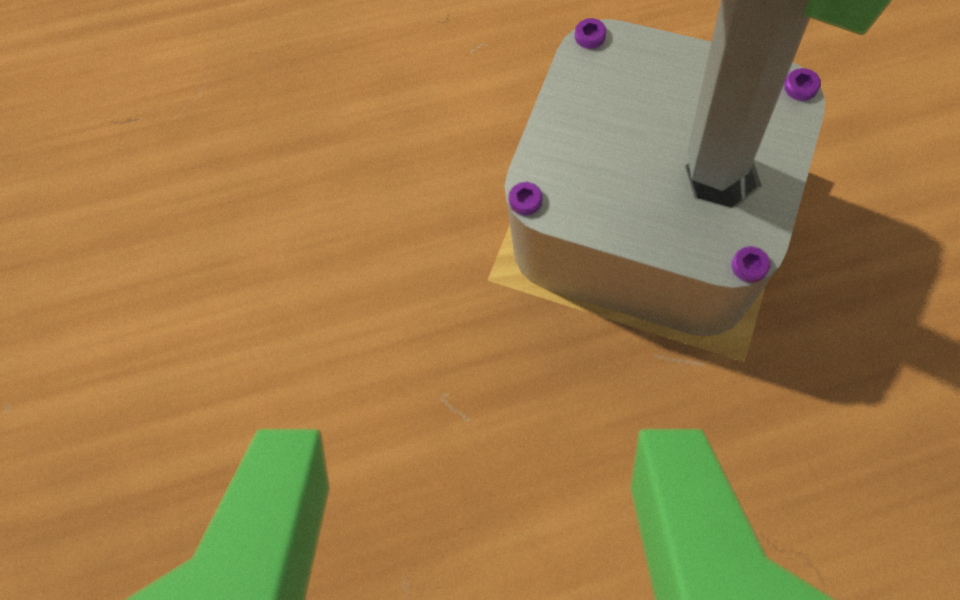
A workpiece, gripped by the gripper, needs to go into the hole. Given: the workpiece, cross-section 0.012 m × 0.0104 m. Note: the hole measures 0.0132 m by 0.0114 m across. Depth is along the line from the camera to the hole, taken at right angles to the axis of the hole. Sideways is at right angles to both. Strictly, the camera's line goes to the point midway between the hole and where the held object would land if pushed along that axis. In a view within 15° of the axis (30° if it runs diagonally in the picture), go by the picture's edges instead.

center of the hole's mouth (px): (723, 176)
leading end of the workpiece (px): (717, 162)
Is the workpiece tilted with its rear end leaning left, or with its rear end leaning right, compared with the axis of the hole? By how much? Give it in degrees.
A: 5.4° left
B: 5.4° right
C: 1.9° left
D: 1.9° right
C
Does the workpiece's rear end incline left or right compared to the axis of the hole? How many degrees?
1.9° left
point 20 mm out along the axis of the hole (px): (747, 116)
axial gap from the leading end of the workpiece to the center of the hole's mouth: 2.9 mm
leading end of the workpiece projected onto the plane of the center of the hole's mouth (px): (714, 169)
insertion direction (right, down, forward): [0.10, 0.34, 0.94]
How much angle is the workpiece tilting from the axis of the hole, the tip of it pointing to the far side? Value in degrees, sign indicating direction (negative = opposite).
2.2
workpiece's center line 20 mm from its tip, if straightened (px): (741, 99)
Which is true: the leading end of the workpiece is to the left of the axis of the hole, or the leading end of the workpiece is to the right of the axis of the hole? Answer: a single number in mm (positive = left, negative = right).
1.9
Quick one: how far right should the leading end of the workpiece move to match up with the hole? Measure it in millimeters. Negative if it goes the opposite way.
1.9
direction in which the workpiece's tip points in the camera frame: [0.14, 0.32, 0.94]
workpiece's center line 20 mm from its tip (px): (735, 102)
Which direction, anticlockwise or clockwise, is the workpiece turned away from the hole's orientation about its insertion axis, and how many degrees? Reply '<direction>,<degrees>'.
clockwise,6.7
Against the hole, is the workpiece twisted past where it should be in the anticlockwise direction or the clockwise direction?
clockwise
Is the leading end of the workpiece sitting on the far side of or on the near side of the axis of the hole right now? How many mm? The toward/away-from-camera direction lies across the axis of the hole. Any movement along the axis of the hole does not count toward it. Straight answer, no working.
0.7 mm to the far side
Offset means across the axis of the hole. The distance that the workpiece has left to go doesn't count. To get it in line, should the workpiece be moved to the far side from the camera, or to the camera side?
To the camera side, 0.7 mm.
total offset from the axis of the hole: 2.0 mm
